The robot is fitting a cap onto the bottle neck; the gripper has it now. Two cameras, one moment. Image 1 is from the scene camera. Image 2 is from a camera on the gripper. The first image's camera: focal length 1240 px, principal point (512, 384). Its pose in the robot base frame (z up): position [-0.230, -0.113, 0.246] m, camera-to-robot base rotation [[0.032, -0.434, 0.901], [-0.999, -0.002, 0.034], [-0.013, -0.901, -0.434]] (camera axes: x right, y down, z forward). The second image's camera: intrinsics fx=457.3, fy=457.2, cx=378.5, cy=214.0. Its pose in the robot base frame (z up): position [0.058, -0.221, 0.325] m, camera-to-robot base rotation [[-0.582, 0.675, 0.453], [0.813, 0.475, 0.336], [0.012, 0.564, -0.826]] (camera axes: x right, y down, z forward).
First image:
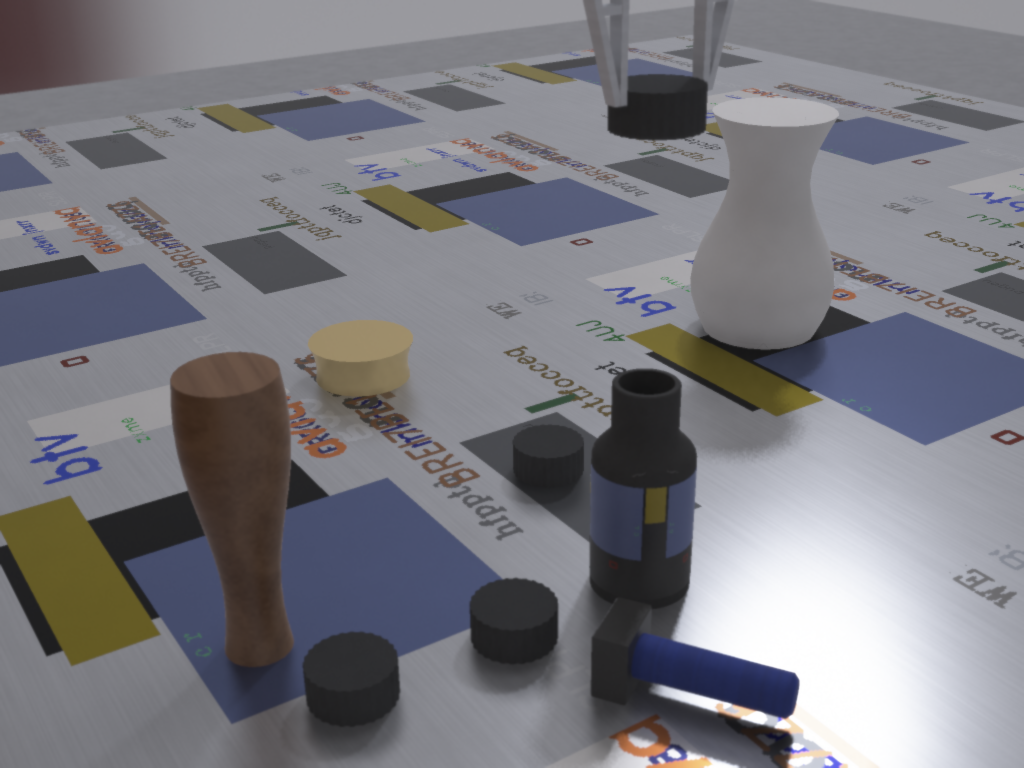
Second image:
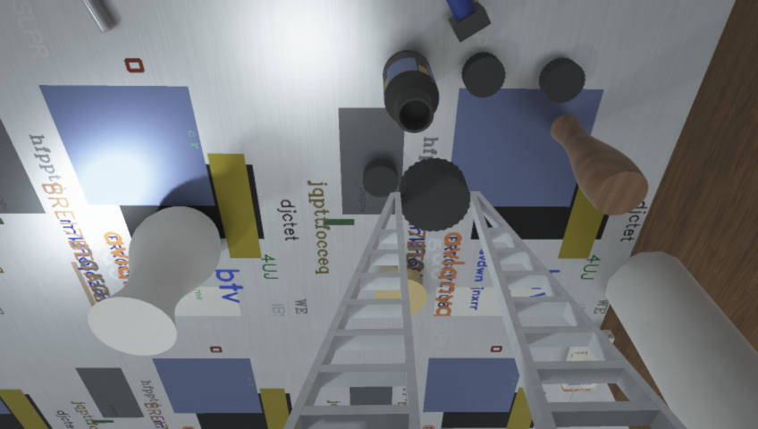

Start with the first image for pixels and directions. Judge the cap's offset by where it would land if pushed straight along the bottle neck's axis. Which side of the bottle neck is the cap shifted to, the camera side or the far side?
The camera side, 1.5 mm.

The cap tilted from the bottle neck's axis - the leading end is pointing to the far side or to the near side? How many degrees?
Near side, 1°

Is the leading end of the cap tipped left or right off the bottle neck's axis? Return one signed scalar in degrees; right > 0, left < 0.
1

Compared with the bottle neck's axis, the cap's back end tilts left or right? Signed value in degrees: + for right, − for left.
-1
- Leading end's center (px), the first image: (656, 129)
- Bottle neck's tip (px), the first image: (646, 382)
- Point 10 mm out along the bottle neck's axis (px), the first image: (647, 353)
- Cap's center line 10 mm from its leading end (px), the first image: (657, 94)
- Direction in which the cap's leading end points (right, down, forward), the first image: [0.02, 0.91, 0.42]
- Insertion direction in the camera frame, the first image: [0.01, 0.90, 0.43]
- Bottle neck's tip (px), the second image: (414, 115)
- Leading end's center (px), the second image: (432, 186)
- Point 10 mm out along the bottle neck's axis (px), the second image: (416, 122)
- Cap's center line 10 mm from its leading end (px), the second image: (434, 199)
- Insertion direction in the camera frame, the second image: [-0.01, -0.56, 0.83]
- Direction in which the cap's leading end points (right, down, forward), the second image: [-0.01, -0.58, 0.81]
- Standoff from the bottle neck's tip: 81.7 mm
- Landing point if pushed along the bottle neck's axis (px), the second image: (416, 113)
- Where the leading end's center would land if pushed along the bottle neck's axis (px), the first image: (646, 384)
